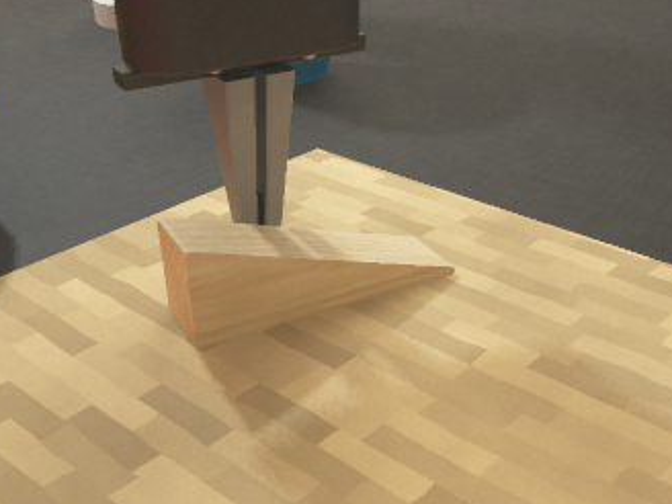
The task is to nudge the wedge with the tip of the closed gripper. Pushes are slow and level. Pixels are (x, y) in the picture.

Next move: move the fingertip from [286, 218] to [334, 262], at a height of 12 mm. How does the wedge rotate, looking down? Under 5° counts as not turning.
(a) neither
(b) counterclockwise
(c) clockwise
c
